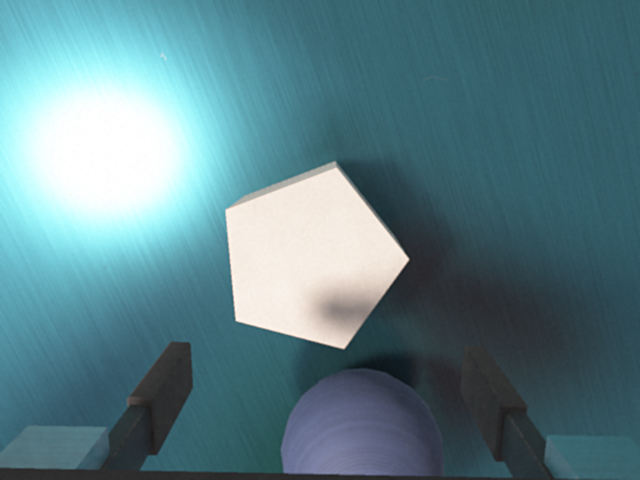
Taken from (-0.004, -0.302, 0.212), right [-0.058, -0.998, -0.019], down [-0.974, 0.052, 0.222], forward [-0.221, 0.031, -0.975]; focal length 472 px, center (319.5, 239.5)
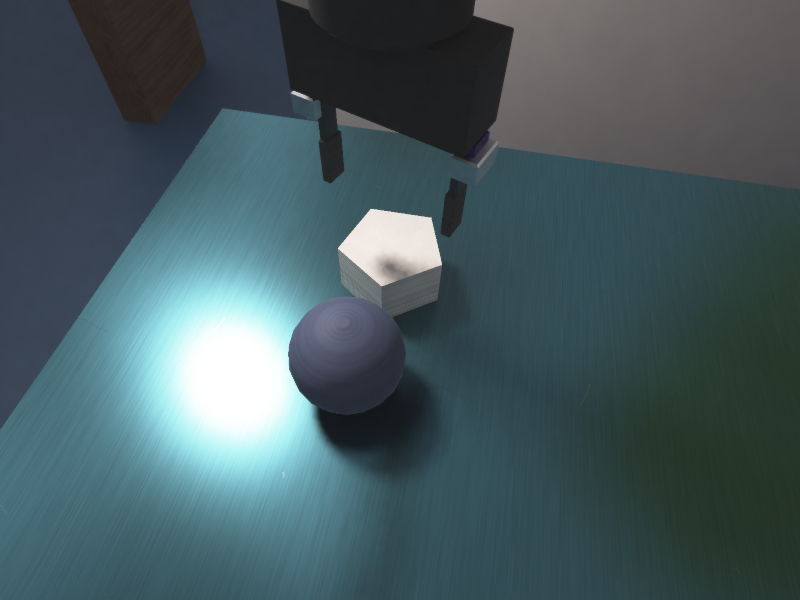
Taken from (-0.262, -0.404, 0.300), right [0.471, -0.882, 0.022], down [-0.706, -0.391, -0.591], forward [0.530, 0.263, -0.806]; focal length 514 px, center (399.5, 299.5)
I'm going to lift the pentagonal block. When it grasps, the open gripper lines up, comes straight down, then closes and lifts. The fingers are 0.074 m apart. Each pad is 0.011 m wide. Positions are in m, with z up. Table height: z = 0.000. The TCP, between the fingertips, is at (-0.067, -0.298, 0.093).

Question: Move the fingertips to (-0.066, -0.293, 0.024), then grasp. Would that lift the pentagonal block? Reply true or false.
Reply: true

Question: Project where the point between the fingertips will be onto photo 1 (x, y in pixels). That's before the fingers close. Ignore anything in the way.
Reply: (316, 287)
